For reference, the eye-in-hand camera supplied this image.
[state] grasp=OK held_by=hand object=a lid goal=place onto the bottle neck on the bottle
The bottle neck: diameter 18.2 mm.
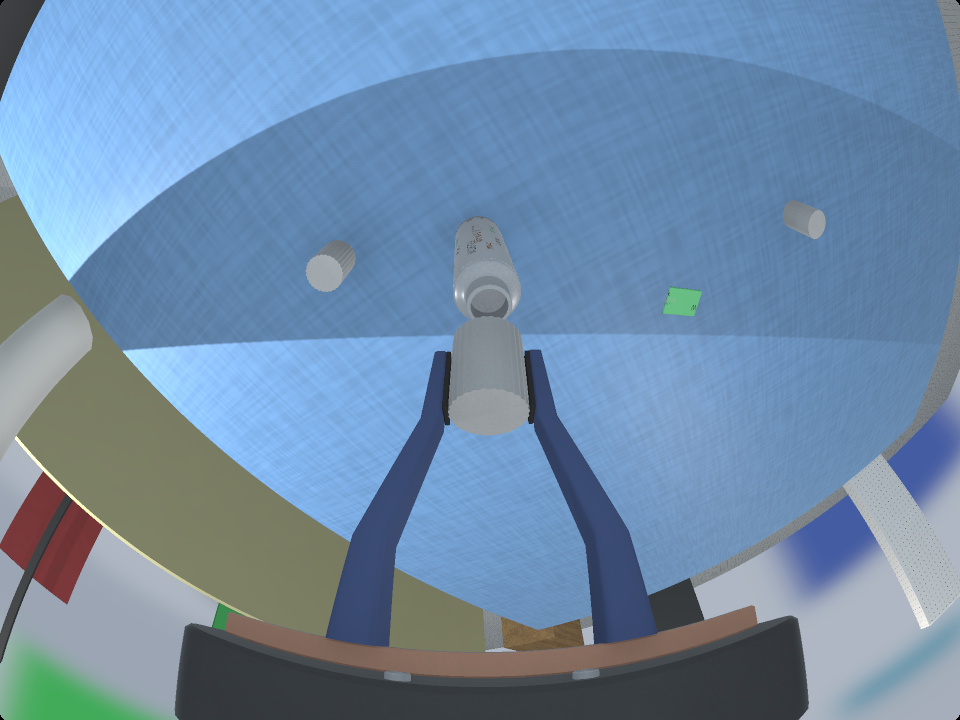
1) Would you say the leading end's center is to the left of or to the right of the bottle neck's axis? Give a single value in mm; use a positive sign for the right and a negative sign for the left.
-2.6
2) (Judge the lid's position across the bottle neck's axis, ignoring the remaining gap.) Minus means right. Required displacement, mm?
-2.6 mm
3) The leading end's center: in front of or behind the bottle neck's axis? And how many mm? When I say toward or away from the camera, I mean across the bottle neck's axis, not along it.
behind, 4.4 mm
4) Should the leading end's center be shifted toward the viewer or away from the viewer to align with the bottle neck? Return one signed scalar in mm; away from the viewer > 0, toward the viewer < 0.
-4.4
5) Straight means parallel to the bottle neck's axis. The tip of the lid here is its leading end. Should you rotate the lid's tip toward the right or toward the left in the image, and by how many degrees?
Toward the left, 4°
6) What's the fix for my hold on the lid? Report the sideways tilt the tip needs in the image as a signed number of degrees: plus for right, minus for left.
-4°
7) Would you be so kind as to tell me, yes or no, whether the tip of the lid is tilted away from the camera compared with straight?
No
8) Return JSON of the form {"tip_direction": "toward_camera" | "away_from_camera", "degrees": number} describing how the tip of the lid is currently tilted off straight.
{"tip_direction": "toward_camera", "degrees": 12}
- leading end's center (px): [487, 342]
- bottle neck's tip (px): [489, 306]
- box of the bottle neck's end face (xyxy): [466, 285, 512, 326]
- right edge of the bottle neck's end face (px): [512, 303]
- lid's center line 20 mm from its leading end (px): [488, 386]
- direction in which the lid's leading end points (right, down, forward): [0.00, -0.73, 0.69]
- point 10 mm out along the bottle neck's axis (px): [491, 318]
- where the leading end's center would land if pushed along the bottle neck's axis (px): [484, 317]
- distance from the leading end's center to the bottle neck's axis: 5.1 mm
